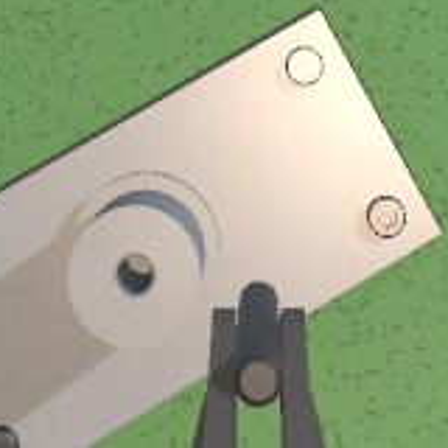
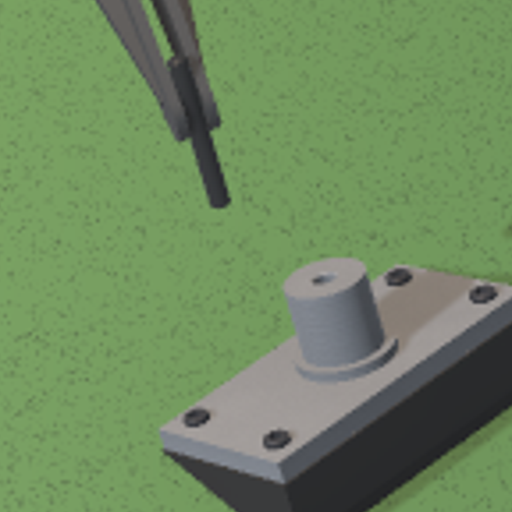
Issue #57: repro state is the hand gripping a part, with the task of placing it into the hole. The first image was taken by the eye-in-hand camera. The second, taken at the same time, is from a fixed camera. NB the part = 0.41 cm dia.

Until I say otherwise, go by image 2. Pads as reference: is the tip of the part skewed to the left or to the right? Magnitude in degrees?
0°
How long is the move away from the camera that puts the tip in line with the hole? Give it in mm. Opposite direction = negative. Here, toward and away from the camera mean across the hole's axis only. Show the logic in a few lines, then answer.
Tip at (221, 205), hole at (324, 277)
Gap along the axis ≈ 23.0 mm
Pushed straight in, it lands at (252, 307)
Its miss has a component of 8.9 px nearer to the camera
Scale that way ≈ 2.24 px/mm
Offset = 8.9 / 2.24 = 4.0 mm
Final answer: 4.0
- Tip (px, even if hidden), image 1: (258, 301)
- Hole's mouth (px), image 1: (133, 276)
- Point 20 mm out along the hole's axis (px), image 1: (116, 310)
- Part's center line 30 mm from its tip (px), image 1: (258, 374)
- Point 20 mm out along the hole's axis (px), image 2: (298, 189)
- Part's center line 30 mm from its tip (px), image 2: (179, 68)
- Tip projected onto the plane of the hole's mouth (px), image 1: (258, 262)
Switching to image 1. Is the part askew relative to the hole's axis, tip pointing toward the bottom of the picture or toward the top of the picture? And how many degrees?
0°
